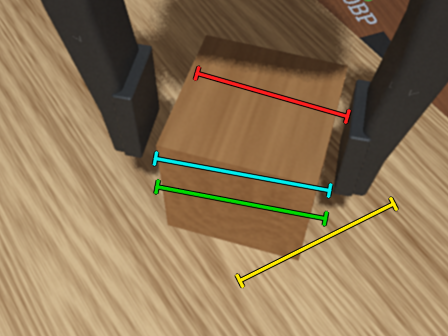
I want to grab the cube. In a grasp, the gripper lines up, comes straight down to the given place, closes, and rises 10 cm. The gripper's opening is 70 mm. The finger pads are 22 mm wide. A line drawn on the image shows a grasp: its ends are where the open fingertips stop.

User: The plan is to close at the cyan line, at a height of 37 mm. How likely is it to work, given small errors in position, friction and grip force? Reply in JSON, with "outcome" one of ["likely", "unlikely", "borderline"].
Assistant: {"outcome": "likely"}
